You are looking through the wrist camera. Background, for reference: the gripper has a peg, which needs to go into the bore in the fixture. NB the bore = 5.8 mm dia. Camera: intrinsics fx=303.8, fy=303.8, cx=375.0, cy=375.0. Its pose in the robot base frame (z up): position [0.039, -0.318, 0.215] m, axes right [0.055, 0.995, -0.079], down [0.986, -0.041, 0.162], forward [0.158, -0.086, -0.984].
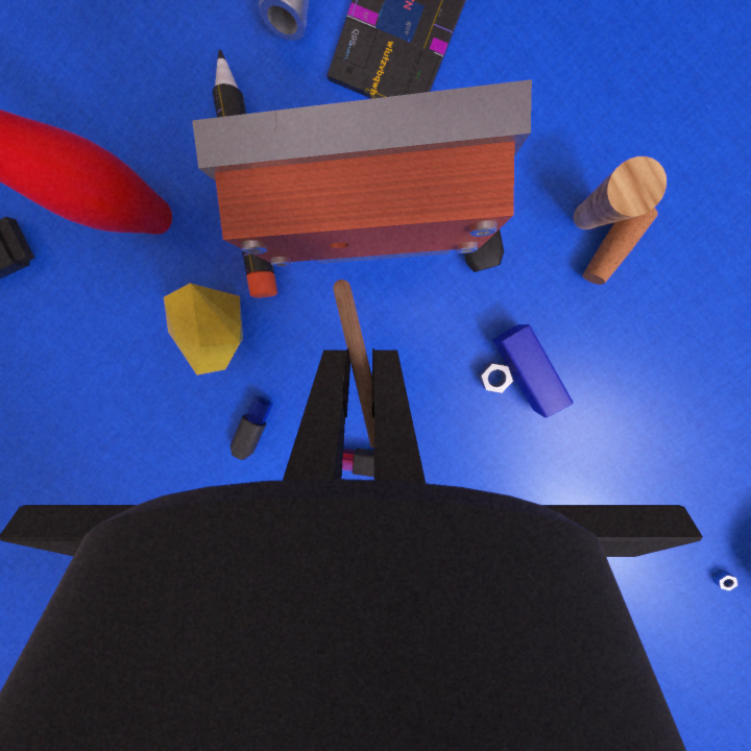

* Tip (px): (340, 280)
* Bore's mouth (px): (339, 245)
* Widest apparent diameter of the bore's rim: 20 px
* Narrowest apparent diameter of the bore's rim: 5 px
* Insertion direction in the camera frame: [-0.05, -0.99, -0.16]
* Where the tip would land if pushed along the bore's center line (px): (337, 244)
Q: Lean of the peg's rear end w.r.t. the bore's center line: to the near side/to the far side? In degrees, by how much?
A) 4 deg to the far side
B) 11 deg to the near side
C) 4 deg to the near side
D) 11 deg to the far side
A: B
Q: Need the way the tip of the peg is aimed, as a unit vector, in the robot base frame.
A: [-0.97, -0.19, -0.15]
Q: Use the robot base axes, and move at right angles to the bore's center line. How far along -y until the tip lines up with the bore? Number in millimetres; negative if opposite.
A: -0.3
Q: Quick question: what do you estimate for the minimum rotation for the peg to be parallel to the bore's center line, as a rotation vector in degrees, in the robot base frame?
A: [0, 9, -11]
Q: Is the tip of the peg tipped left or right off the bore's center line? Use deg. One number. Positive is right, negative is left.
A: -9
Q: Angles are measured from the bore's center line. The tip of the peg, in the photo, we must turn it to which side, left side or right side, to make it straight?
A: right
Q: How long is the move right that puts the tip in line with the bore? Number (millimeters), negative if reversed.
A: 0.5
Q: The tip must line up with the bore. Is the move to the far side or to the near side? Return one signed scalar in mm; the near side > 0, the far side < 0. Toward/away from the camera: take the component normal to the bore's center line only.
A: -0.7
